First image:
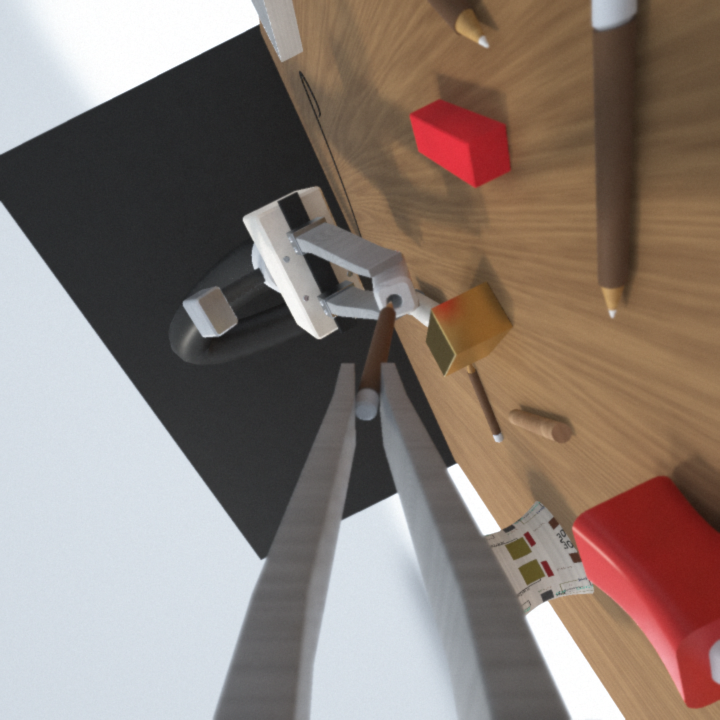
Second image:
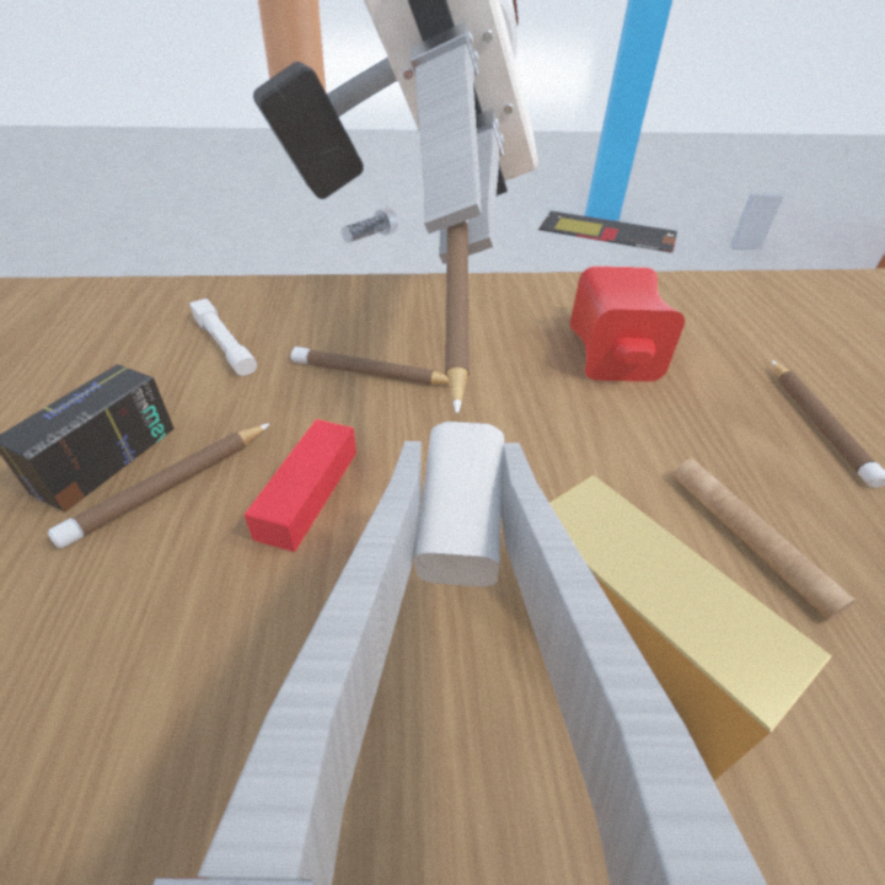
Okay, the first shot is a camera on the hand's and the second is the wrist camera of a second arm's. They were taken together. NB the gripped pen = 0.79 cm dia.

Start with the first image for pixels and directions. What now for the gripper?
Tilt the gripped pen's back end 9° right and 3° away from the camera, pivoting on its leading end. Shift the gripped pen 1.8 mm right and 4.1 mm away from the camera. Then push it straight in.
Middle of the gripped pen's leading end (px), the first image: (390, 302)
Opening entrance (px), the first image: (394, 301)
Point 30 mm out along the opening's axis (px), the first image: (399, 329)
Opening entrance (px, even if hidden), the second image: (469, 436)
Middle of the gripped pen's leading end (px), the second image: (457, 412)
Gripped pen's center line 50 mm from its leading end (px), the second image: (457, 287)
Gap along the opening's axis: 8.1 mm
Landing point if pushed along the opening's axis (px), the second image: (455, 433)
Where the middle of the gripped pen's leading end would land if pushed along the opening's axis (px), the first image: (389, 295)

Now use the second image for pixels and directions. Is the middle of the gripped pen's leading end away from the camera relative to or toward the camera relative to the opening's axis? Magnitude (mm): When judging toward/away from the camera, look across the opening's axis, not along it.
Toward, 0.9 mm

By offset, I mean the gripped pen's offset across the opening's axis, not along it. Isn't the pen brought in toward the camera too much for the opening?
Yes

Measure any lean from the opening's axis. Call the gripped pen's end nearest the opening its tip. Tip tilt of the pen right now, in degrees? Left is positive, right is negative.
-5°

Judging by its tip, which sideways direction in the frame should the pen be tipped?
Left
